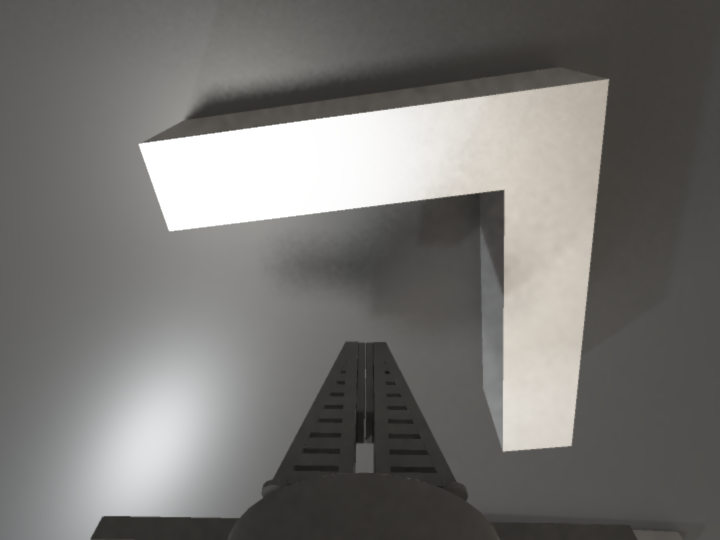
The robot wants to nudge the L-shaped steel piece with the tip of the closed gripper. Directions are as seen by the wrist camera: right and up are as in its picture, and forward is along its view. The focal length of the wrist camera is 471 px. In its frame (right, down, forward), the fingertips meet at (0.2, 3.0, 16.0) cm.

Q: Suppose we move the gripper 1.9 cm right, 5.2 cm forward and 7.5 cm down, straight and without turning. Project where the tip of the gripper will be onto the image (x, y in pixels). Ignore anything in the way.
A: (407, 503)

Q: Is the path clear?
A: Yes.
